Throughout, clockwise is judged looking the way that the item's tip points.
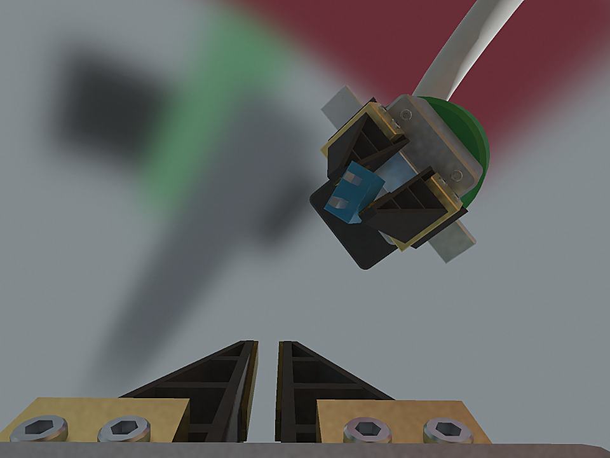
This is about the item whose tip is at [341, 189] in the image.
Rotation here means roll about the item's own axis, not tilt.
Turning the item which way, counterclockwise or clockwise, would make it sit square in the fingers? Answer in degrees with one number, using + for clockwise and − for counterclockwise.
-20
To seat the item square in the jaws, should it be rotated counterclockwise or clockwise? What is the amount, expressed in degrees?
counterclockwise, 20 degrees
